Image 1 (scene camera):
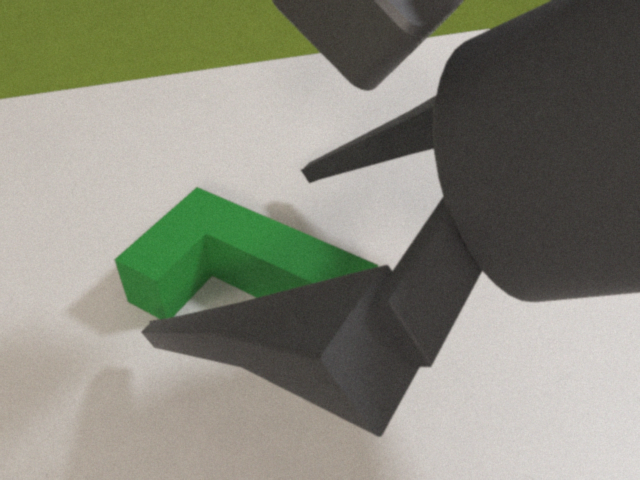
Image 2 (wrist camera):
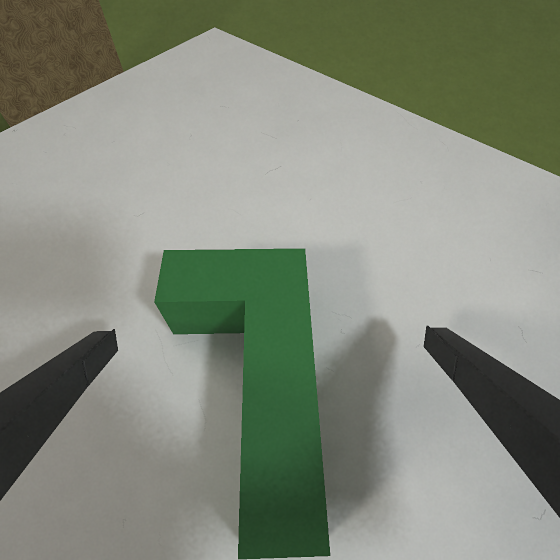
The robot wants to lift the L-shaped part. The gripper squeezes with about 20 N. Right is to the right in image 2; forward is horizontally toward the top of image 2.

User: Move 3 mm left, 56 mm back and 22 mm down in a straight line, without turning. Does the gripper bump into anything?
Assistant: Yes
